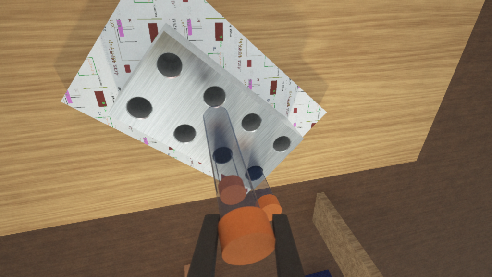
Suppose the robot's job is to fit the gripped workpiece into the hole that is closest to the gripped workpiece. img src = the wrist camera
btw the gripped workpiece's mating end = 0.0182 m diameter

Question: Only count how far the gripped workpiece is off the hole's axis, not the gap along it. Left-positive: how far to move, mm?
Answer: -3.7 mm
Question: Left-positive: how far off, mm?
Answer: 3.7 mm
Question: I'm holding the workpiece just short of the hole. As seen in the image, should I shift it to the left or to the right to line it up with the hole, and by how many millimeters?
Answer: To the right, 3.7 mm
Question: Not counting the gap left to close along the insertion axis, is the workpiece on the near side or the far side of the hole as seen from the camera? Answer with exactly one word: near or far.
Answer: near
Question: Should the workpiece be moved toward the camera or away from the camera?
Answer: away from the camera
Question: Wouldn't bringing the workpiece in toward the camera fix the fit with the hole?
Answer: No
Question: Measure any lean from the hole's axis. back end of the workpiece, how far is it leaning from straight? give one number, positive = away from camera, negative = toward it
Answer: +4°
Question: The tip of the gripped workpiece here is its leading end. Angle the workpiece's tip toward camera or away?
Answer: away
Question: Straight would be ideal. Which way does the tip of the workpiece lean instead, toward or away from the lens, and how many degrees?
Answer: Toward the lens, 4°
